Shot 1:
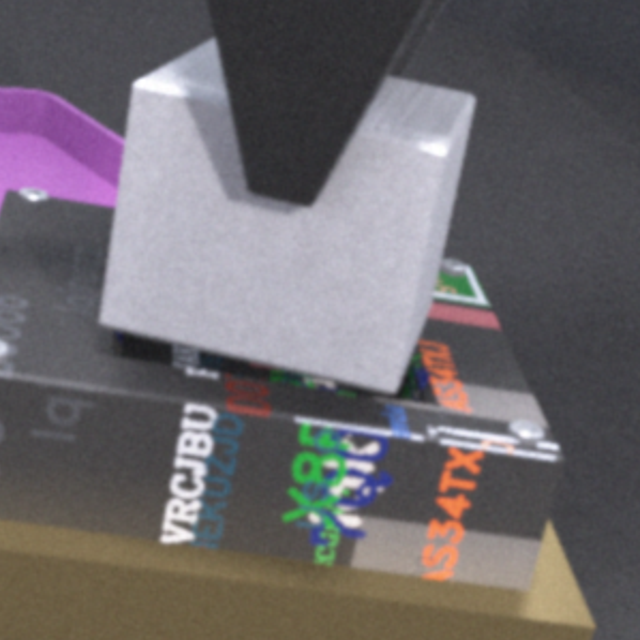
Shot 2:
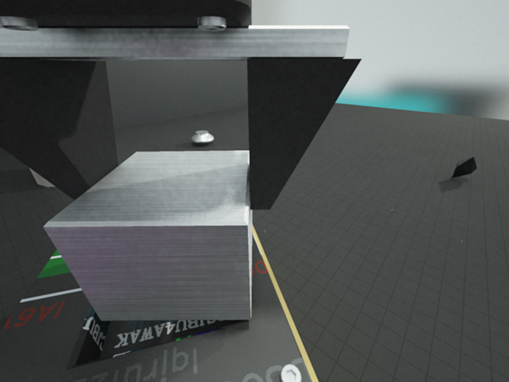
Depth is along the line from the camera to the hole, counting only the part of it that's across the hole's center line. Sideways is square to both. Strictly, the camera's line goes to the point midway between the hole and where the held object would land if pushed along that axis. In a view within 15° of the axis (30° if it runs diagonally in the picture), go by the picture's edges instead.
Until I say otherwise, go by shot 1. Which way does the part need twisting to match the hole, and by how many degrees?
Counterclockwise, 15°
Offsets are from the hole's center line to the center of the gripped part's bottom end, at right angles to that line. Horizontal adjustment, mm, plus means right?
-0.8 mm
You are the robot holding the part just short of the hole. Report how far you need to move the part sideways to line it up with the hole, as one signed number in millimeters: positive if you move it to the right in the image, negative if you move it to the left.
-0.8 mm
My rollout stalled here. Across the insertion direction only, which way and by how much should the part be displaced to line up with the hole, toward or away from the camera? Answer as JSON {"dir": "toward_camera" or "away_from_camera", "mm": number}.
{"dir": "away_from_camera", "mm": 9.8}
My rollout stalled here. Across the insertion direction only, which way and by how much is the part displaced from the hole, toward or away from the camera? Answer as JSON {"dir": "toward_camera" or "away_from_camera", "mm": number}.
{"dir": "toward_camera", "mm": 9.8}
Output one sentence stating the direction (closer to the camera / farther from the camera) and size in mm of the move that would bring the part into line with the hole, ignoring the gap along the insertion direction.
Move it 9.8 mm farther from the camera.
